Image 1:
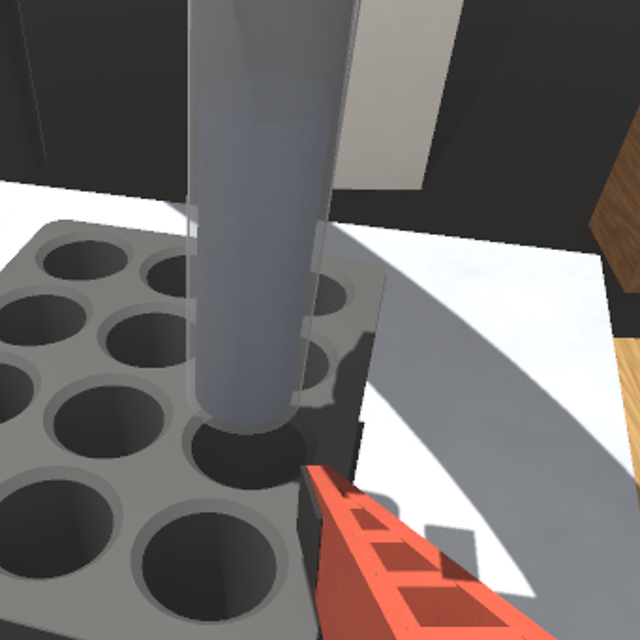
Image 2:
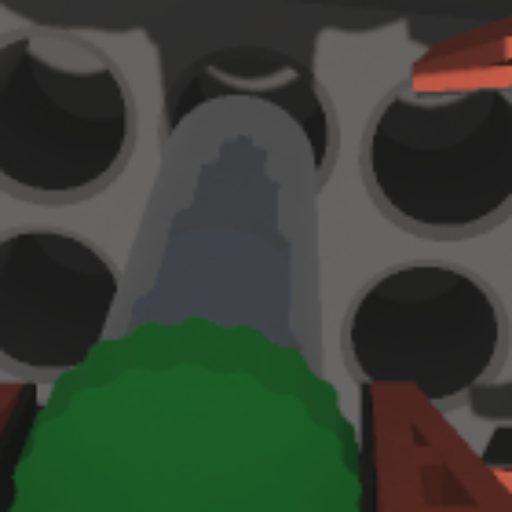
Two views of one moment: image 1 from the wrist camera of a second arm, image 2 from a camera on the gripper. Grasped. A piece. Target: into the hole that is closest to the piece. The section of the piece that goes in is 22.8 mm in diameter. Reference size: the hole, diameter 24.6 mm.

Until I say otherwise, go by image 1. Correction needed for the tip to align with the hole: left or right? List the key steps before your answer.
Tip at [242, 398], hole at [249, 440]
Gap along the axis ≈ 10.6 mm
Pushed straight in, it lands at [240, 437]
Its miss has a component of 8.8 px left
Scale that way ≈ 4.74 px/mm
Offset = 8.8 / 4.74 = 1.9 mm
Final answer: right
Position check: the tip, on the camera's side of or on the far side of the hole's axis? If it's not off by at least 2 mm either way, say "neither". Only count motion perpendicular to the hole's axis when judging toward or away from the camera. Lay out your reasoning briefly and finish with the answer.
Image 1: tip at [242, 398], hole at [249, 440]
Image 2: tip at [239, 168], hole at [249, 137]
Let g be the gap along the axis, d the offset away from image 1's camera, and s the offset to the right in image 1
s ≈ -1.9 mm
In image 1 it looks 8.5 mm out along the axis: 0.73 g + 0.68 d + 0.01 s = 8.5
In image 2 it looks -0.4 mm across the axis (right is positive): -0.95 d - 0.32 s = -0.4
Solving: g = 10.7 mm, d = 1.1 mm
Final answer: neither
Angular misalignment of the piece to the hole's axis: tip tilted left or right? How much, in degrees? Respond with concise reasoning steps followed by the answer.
Tip at [242, 398]
50 mm back along its center line: [262, 152]
If it were straight, that would be at [257, 148]
The difference has a component of 4.6 px right
At about 6.54 px/mm, that's 4.6 / 6.54 = 0.7 mm
Its tail end leans asin(0.7 / 50) = 1° that way, so its tip points left
Final answer: 1 deg left
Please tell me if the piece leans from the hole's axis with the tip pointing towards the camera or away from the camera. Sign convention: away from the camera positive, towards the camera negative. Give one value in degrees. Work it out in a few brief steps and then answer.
If it were straight, the piece would be seen about 50° from end-on
It's seen about 49° from end-on
Its tail end leans 50 - 49 = 1° towards the camera, so its tip points away from the camera
Final answer: 1
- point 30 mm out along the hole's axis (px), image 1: [257, 320]
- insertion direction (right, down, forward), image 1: [0.00, 0.72, 0.69]
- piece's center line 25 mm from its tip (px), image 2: [232, 219]
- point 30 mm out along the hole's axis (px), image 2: [236, 196]
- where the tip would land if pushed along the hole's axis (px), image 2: [243, 149]
